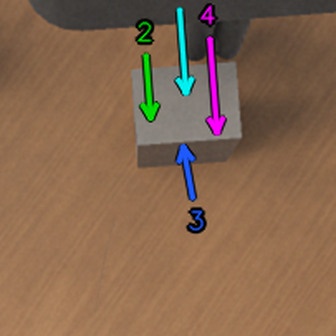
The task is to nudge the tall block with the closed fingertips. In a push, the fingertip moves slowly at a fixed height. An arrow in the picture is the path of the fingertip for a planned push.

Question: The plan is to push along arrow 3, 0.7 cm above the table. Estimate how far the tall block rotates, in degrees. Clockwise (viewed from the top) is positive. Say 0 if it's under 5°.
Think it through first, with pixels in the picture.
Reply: The push goes from (192, 198) to (183, 147).
In the picture, it goes mostly up.
The center of mass is at (182, 119). Projected to the push's height, it's at (180, 130).
The push's line passes through the center of mass.
Pushing up, through the center of mass, slides it with almost no turn.
Answer: 0
